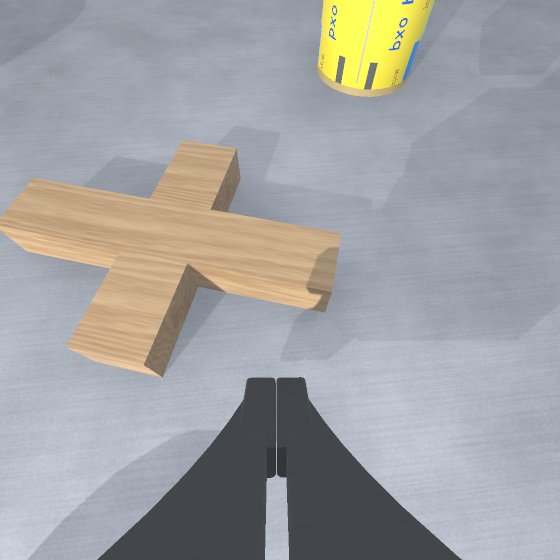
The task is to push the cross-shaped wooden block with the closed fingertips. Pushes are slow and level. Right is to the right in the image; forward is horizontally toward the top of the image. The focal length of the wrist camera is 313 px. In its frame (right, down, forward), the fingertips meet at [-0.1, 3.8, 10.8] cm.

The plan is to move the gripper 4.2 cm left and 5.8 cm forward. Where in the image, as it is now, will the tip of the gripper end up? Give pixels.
[180, 249]

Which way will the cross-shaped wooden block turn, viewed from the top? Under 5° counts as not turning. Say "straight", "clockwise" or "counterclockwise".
straight
